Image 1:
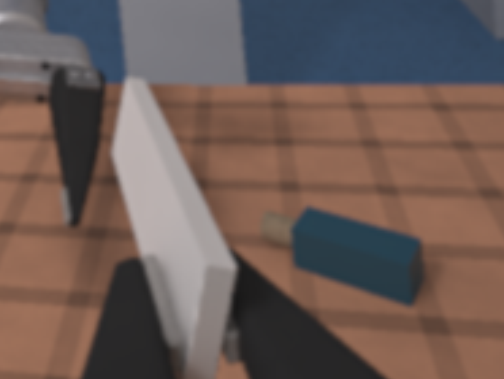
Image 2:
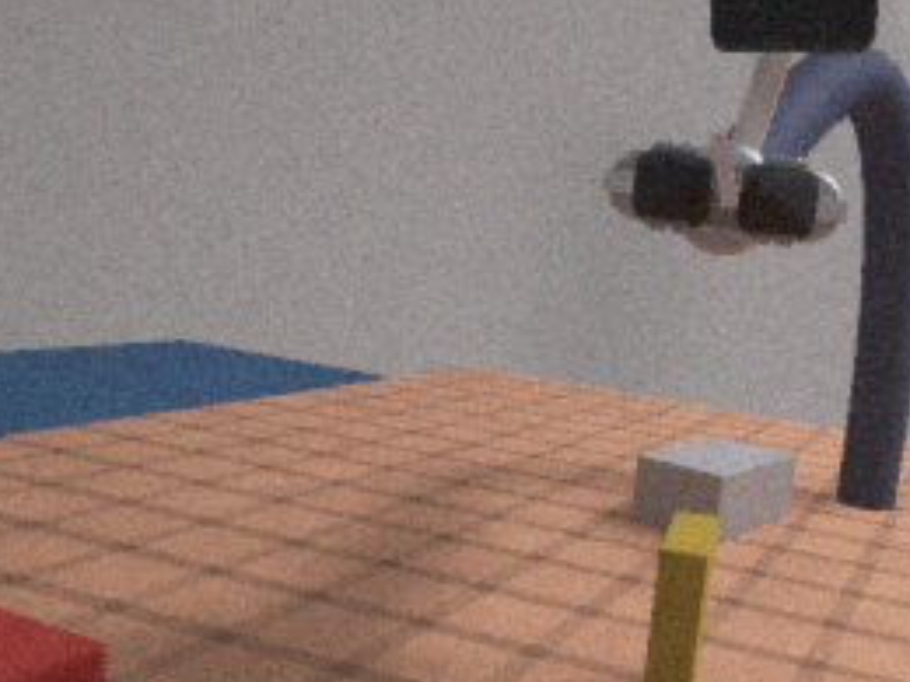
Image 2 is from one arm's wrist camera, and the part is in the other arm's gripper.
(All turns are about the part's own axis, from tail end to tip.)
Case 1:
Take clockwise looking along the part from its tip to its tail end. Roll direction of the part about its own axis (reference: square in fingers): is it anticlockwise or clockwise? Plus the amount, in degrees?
17 degrees anticlockwise
